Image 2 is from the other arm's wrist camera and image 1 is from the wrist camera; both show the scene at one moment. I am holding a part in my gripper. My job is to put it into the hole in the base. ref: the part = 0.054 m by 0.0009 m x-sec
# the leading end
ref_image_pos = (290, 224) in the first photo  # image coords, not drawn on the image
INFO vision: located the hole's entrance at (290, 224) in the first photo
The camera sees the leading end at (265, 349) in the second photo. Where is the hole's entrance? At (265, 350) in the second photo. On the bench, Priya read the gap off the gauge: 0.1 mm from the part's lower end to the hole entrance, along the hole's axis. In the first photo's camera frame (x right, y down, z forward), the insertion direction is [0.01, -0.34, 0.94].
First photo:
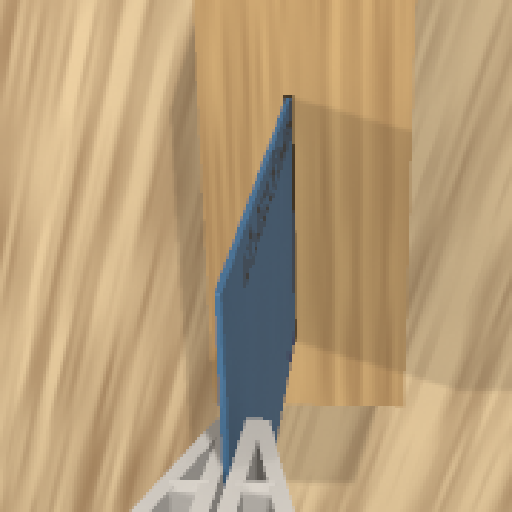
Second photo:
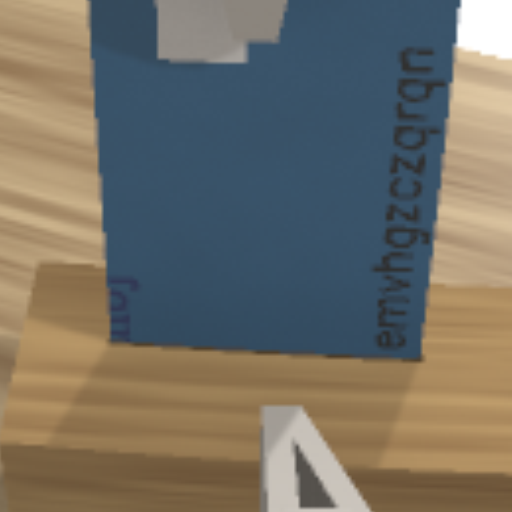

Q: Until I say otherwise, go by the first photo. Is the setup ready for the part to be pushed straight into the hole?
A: Yes. It's lined up and straight, so push it straight in.

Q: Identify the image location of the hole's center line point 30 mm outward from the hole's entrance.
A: (275, 288)

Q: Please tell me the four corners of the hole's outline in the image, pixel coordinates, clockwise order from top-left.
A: (283, 97), (293, 97), (297, 340), (288, 340)

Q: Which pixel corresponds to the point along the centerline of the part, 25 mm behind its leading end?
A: (278, 277)

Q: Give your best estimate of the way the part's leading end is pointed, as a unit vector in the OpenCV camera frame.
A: [0.01, -0.34, 0.94]

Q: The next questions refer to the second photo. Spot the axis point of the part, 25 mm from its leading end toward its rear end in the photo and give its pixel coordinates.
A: (267, 249)

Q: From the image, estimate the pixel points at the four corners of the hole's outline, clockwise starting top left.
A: (112, 336), (419, 354), (419, 362), (110, 344)

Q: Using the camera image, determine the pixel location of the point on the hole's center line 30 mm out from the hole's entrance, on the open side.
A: (268, 229)

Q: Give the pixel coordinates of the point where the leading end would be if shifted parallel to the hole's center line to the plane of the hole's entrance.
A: (265, 350)

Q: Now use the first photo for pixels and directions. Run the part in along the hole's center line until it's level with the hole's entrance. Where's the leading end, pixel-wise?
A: (290, 224)

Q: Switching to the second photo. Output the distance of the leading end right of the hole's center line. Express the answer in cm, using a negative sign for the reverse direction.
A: 0.00
